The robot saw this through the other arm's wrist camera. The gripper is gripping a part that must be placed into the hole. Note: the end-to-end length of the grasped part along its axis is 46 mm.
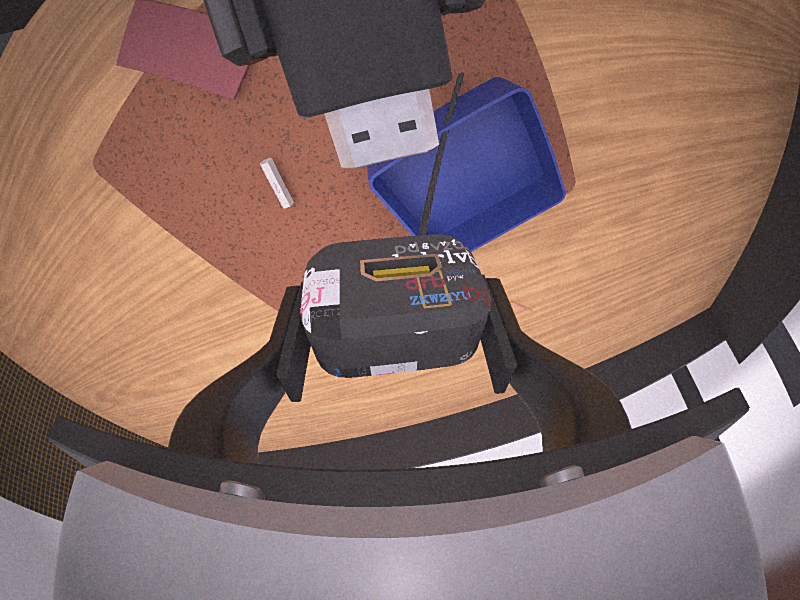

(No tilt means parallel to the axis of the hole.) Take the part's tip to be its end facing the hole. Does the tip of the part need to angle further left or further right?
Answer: Further left
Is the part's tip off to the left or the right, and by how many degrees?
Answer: The right, 11°
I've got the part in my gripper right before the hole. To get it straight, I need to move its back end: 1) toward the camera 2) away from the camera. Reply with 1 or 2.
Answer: 1
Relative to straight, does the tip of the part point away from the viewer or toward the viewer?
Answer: toward
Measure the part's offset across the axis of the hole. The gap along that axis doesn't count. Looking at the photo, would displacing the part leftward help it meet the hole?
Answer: No
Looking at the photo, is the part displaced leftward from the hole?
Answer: Yes
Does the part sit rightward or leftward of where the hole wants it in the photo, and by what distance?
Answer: Leftward, 1.6 mm
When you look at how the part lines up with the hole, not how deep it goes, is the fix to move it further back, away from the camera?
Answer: Yes
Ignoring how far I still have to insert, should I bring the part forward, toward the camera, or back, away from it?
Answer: I should bring it back.
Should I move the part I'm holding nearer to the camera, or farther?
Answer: I should move it farther.
